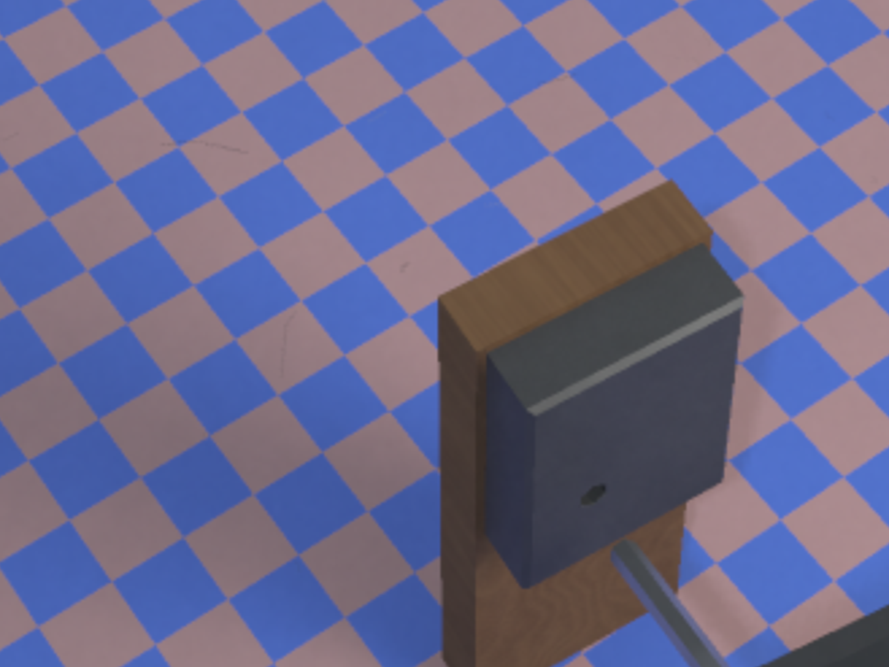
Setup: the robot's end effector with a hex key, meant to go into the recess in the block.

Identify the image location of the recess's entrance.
(593, 495)

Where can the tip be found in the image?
(622, 550)

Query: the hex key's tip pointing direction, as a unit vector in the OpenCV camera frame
[-0.42, -0.37, 0.83]

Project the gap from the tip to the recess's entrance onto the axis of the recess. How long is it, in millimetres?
12 mm

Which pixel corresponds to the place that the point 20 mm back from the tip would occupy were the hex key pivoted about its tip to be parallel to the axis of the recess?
(671, 620)

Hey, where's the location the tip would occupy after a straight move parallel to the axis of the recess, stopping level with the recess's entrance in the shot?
(594, 510)

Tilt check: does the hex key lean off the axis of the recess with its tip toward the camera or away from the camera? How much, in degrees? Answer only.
20° away

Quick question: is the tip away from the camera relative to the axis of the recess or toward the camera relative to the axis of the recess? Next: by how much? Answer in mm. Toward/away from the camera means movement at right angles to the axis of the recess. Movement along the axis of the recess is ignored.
6 mm away

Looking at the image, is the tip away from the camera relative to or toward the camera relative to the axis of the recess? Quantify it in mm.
6 mm away

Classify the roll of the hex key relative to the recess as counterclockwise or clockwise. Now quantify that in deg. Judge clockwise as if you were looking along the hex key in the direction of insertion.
Unclear from this view: somewhere between 39° clockwise and 2° counterclockwise. A closer look or another angle would help.
